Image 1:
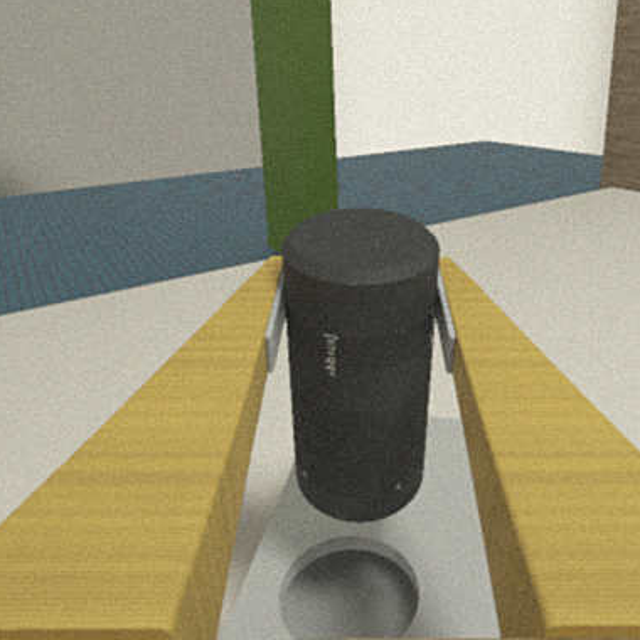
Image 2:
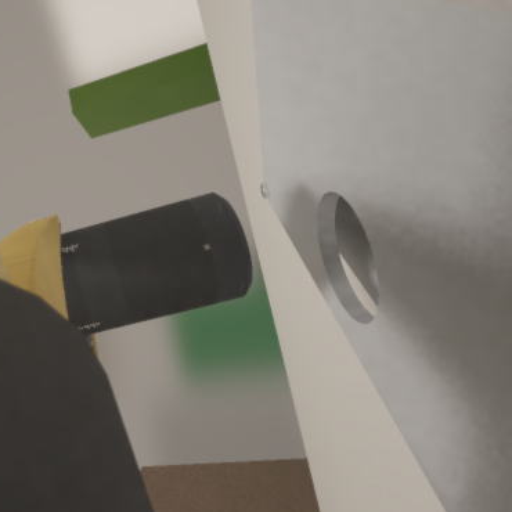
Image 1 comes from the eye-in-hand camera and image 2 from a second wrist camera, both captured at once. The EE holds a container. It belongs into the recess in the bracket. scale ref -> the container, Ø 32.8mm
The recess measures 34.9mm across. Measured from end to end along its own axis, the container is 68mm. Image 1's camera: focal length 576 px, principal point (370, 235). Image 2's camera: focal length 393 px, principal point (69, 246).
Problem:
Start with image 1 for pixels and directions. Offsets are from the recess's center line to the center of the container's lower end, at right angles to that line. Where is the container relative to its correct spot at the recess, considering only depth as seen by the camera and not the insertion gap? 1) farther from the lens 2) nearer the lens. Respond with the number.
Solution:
1
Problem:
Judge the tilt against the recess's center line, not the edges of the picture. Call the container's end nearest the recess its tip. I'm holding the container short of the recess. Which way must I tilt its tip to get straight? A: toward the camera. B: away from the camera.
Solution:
A
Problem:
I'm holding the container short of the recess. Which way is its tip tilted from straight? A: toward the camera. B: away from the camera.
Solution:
B
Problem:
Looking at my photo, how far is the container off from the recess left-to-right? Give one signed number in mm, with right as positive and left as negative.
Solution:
+4 mm
